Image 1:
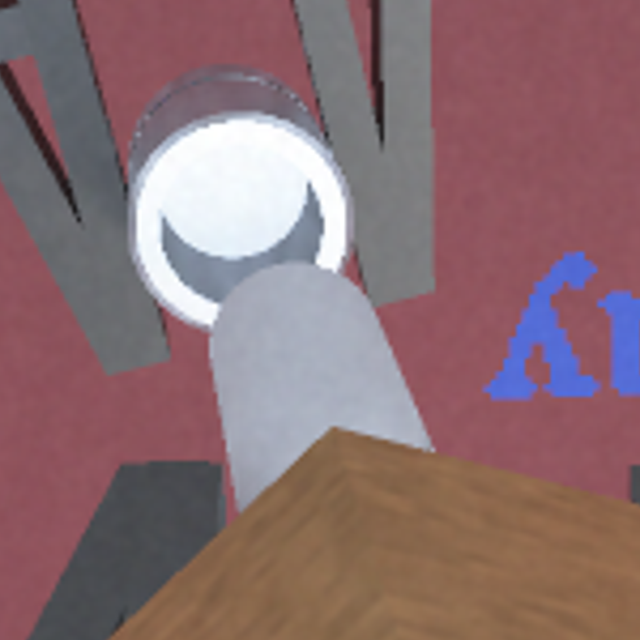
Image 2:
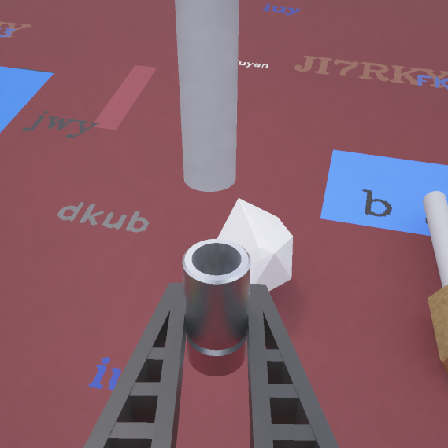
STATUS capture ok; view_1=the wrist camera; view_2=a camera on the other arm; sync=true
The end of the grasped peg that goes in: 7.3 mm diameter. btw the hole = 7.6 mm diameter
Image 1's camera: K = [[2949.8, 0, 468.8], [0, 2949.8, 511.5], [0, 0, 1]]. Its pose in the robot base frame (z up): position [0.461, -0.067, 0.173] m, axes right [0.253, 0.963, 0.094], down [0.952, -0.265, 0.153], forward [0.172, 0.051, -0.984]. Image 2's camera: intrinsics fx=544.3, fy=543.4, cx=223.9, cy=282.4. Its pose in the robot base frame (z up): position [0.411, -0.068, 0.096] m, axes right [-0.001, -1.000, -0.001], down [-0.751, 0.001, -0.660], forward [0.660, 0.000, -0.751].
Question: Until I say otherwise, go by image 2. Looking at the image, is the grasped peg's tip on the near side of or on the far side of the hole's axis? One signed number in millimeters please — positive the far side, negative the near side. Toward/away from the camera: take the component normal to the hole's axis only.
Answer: 3.7
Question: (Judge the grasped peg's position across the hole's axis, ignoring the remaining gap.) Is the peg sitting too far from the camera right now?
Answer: Yes
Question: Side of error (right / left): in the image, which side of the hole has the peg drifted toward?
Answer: Left
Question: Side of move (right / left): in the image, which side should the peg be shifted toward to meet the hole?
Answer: Right
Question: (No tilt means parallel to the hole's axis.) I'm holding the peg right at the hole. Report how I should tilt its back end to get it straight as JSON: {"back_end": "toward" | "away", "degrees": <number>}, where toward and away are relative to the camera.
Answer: {"back_end": "toward", "degrees": 3}
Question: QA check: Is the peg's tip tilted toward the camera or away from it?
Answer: The tip is tilted 3° toward the camera.
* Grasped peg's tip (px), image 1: (295, 347)
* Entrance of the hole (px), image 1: (241, 226)
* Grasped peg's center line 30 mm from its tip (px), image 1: (361, 564)
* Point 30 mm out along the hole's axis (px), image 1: (269, 353)
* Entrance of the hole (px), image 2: (216, 258)
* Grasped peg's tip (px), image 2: (209, 178)
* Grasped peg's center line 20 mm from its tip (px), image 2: (207, 28)
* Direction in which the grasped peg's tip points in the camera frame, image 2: [0.00, 0.76, 0.65]
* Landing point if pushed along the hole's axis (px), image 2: (210, 243)
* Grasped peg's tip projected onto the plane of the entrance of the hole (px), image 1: (282, 297)
